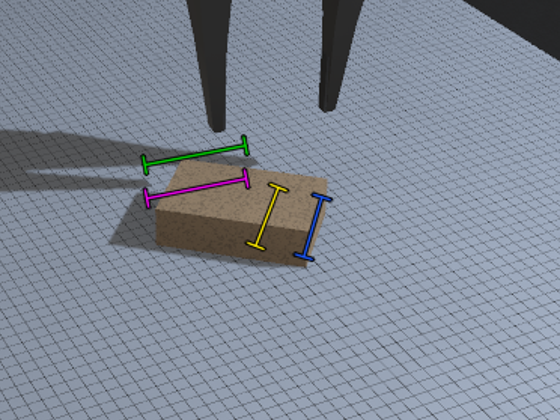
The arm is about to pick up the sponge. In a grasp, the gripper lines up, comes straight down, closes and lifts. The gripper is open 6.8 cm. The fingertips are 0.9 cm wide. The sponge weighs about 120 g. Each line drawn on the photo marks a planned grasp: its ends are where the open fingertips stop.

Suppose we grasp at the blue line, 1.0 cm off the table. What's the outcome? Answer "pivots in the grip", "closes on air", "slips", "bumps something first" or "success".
success
